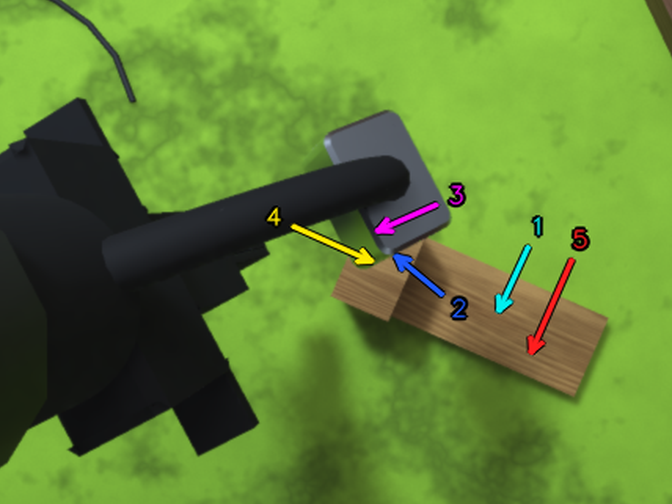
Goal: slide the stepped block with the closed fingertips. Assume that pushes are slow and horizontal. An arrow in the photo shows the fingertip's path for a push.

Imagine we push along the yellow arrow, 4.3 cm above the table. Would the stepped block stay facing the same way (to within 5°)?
Yes.
